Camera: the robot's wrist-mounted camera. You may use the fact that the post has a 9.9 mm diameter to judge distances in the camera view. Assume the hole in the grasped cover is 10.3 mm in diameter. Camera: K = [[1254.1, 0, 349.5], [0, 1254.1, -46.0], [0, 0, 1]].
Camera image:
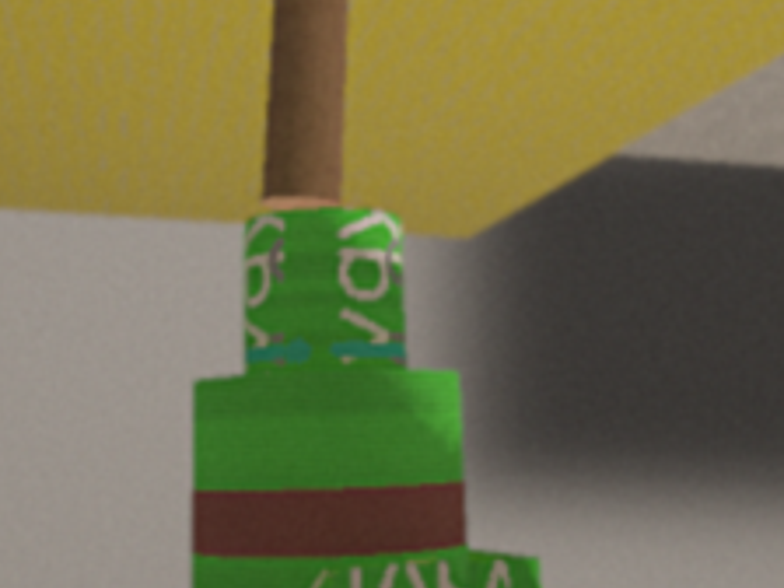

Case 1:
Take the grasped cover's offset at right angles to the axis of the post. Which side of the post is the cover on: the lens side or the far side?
the lens side
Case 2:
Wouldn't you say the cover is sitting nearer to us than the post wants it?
Yes
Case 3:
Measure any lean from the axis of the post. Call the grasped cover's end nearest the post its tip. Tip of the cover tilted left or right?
Left
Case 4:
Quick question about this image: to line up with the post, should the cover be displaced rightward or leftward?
It should be displaced leftward.
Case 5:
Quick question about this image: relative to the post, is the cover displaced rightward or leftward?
It's displaced rightward.
